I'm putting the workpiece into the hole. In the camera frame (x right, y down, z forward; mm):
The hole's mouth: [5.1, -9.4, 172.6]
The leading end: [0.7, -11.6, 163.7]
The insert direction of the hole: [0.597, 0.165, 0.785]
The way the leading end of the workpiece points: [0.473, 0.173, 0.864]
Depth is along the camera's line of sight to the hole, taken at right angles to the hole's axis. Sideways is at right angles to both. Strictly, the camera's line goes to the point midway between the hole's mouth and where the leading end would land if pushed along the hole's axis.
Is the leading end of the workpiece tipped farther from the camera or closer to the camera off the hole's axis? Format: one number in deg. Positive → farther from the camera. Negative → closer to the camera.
+8
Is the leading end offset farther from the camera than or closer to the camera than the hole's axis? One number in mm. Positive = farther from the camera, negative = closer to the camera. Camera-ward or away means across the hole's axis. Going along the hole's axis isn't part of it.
-1.6
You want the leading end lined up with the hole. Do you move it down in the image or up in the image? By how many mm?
Down, 1.1 mm
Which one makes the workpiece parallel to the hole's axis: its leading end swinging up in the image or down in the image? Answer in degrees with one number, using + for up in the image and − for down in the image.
+3
